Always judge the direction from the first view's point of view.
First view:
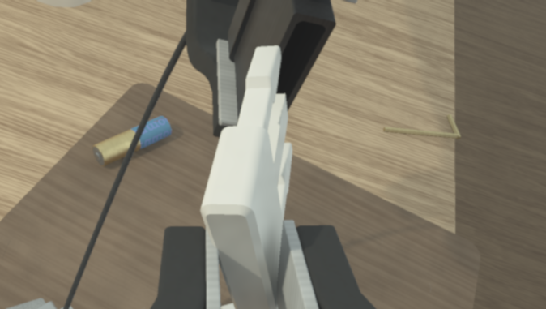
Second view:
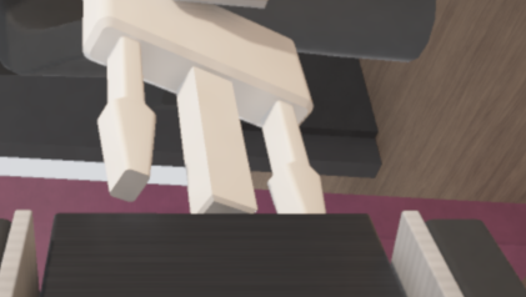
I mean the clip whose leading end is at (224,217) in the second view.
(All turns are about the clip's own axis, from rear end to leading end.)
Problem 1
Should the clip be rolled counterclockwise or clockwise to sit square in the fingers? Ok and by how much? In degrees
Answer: 13 deg clockwise
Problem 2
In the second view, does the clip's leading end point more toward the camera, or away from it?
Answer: Toward
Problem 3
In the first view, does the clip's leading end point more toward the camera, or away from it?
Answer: Away
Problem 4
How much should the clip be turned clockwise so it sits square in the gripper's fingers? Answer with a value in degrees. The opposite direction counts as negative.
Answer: +13
